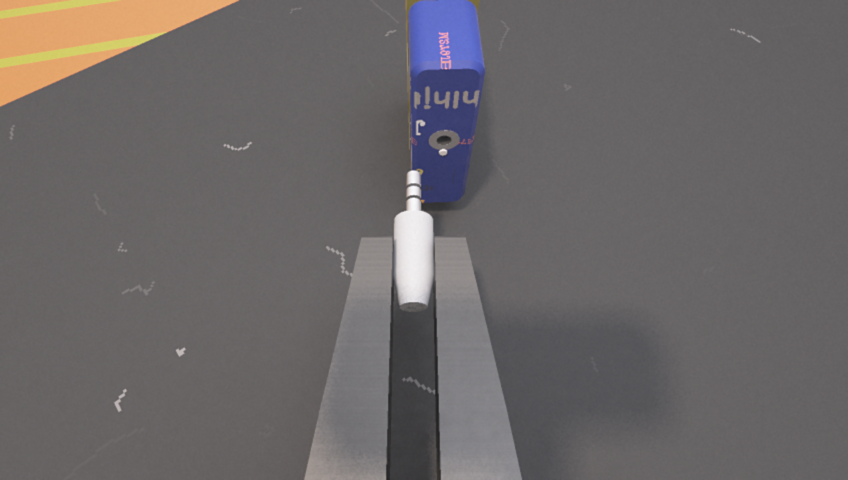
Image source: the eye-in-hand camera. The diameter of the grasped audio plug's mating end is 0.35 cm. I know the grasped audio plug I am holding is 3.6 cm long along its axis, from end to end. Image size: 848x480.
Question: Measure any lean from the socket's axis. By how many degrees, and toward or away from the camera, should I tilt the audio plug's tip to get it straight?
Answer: 2.8 degrees, toward the camera.
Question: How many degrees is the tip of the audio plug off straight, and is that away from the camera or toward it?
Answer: 2.8°, away from the camera
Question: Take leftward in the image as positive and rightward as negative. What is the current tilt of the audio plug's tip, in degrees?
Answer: -1.8°
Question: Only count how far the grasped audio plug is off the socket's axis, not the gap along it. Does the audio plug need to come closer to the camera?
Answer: Yes.
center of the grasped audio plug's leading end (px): [413, 173]
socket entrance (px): [444, 140]
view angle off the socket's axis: 51.6°
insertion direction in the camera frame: [-0.04, -0.89, 0.45]
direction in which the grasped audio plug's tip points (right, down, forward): [-0.01, -0.87, 0.49]
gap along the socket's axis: 8.2 mm
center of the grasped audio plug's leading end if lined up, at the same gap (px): [446, 166]
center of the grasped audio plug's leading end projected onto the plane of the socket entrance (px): [412, 147]
